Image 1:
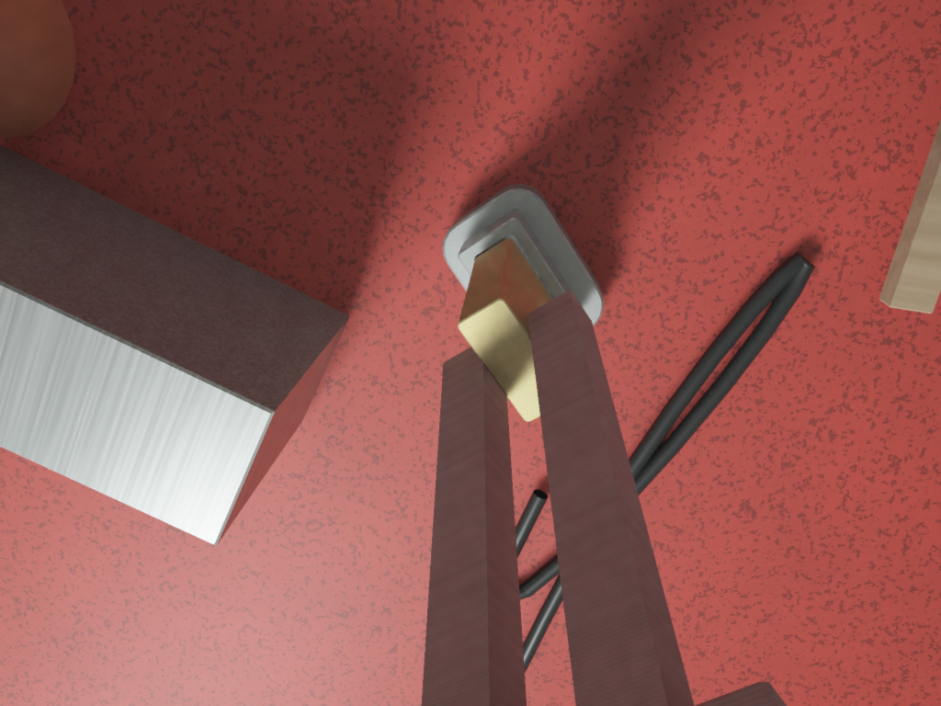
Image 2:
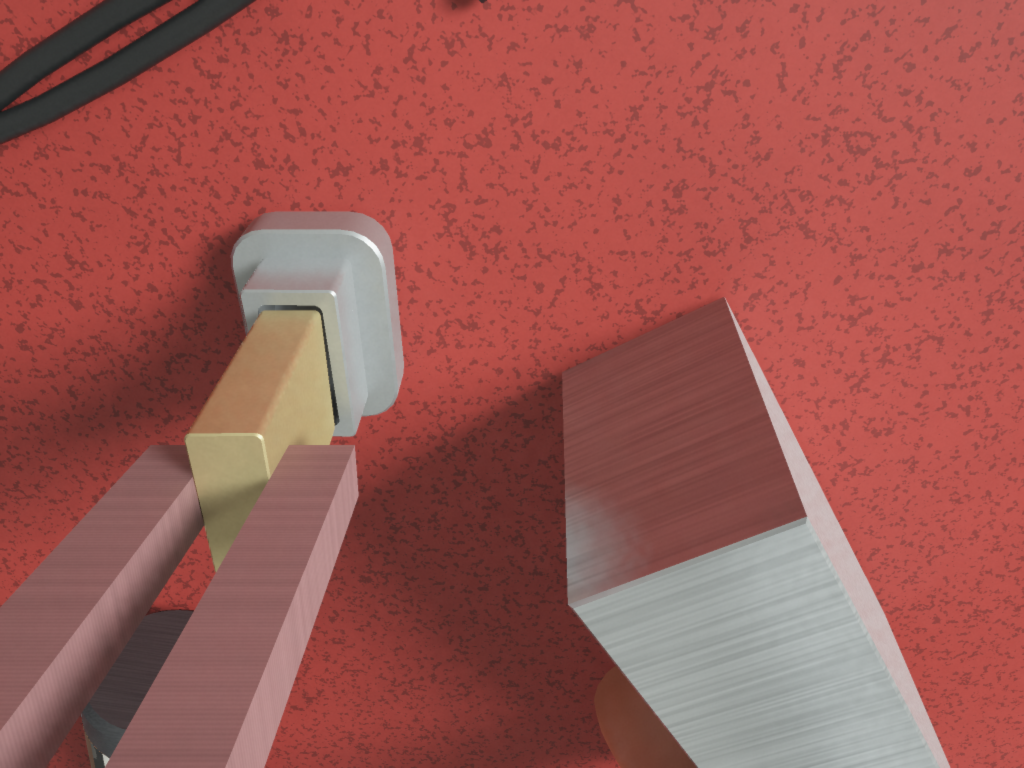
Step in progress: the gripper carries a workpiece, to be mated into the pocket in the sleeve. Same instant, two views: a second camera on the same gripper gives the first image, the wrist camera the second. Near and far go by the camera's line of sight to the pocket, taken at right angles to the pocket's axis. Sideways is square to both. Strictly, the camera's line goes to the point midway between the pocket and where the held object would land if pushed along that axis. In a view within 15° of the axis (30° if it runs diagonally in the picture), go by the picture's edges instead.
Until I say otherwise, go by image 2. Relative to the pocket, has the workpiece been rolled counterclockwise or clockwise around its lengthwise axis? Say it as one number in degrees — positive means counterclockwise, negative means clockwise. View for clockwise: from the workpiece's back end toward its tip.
0
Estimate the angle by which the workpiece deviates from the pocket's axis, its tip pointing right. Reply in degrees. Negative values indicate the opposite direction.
0
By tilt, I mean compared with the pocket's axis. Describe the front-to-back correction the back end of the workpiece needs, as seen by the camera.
Leaning away from the camera
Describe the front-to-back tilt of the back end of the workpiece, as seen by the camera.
Leaning toward the camera
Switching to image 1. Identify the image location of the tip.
(520, 290)
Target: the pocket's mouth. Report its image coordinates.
(521, 290)
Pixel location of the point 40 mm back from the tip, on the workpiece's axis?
(515, 358)
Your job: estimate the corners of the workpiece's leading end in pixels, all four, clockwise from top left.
(472, 259), (511, 235), (567, 321), (530, 342)
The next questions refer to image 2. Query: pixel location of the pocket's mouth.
(300, 368)
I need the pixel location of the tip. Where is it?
(298, 373)
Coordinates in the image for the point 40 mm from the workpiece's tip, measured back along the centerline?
(241, 501)
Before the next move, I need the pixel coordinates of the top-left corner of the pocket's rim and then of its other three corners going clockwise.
(256, 304), (321, 305), (340, 426), (281, 425)
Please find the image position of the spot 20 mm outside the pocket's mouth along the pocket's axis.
(271, 430)
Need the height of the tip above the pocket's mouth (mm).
1 mm
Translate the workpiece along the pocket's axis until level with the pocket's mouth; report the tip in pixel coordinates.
(300, 369)
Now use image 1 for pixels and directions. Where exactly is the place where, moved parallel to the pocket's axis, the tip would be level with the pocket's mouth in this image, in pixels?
(521, 289)
